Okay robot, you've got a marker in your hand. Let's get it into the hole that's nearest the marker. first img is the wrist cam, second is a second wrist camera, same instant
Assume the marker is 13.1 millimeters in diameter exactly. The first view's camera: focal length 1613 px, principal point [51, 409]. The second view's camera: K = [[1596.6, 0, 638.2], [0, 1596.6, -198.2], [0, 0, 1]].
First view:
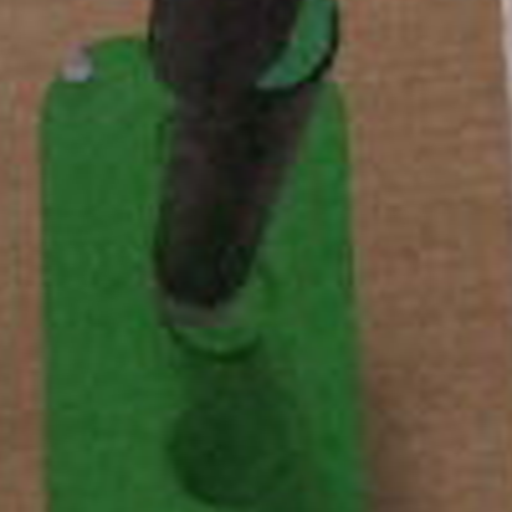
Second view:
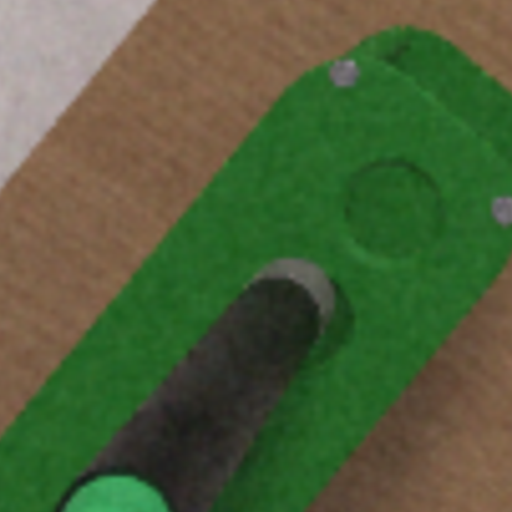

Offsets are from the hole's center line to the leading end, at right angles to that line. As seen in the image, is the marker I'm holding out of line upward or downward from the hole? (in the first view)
upward

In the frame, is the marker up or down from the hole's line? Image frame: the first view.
It's up from the line in the frame.

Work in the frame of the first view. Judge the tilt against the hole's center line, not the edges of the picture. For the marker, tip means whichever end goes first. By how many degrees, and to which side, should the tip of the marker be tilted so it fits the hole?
2° to the right

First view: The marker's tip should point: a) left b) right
b

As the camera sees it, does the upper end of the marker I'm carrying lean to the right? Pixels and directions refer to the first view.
Yes

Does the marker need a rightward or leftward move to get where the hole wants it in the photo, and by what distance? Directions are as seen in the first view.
Rightward, 3 mm

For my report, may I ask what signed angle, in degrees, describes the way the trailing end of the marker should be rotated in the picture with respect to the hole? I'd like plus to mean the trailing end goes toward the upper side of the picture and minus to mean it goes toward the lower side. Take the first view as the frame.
-2°
